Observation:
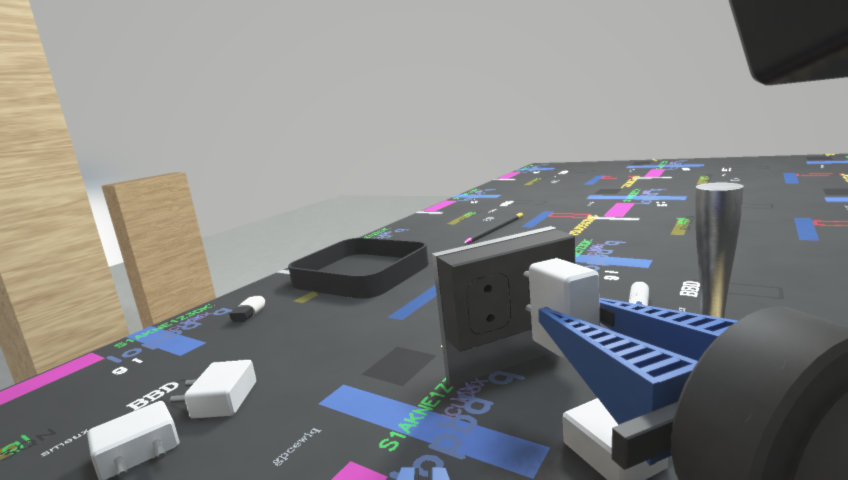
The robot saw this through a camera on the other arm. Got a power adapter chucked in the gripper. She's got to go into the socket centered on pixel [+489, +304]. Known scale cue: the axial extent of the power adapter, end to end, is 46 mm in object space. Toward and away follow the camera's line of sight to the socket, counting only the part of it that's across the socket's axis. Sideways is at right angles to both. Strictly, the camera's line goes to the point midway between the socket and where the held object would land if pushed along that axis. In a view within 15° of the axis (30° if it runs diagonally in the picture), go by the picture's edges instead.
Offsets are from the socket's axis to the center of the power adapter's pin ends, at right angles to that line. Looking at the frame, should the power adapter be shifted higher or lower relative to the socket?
Lower

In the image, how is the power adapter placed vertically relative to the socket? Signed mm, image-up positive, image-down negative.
+17 mm

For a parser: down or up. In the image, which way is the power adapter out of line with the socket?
up

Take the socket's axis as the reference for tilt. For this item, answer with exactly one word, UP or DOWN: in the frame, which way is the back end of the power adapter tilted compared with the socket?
UP
